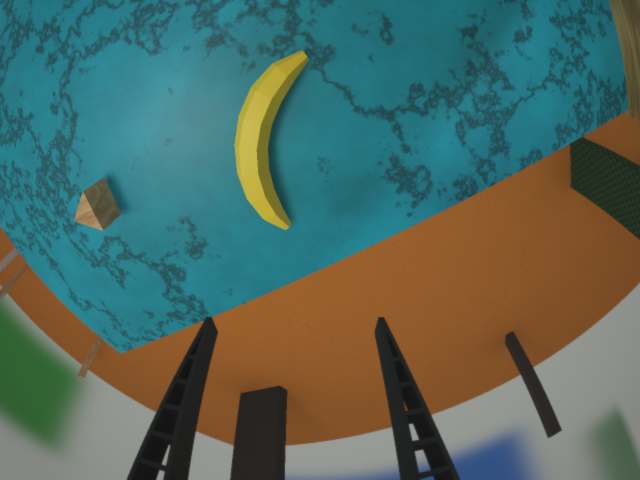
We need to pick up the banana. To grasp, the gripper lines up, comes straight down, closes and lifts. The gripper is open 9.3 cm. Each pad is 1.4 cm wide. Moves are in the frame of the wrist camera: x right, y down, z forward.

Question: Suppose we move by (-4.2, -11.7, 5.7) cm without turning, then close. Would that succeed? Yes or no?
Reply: No

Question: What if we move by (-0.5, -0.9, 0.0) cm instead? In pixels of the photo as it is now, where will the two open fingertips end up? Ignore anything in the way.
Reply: (205, 308) and (367, 309)

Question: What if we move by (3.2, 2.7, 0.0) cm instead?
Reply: (271, 370) and (423, 362)

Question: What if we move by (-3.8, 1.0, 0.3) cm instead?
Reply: (166, 332) and (310, 341)

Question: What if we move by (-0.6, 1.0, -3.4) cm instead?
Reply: (181, 363) and (376, 369)

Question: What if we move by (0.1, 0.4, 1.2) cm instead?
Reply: (223, 325) and (372, 325)

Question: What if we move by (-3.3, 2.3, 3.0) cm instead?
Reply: (192, 338) and (318, 343)

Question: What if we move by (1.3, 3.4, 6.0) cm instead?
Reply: (260, 342) and (374, 340)

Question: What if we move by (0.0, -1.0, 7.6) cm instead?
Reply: (248, 286) and (357, 285)
